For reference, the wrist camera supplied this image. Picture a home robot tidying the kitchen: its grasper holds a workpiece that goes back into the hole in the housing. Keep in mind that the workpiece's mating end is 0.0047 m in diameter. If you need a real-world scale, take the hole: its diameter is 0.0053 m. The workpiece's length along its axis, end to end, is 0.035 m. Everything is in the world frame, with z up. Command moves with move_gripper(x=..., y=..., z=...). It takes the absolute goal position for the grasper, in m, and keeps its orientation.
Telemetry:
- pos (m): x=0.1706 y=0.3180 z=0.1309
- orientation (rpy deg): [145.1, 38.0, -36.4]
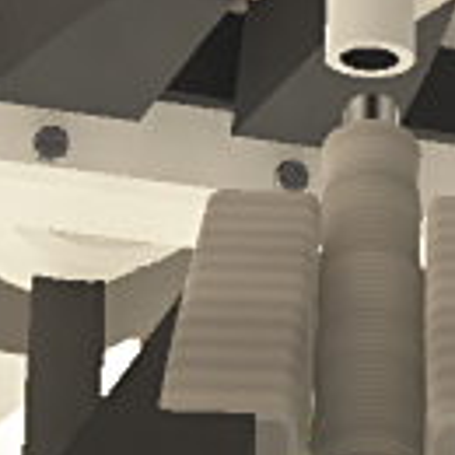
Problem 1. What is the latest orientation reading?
[145.1, 38.0, -36.4]
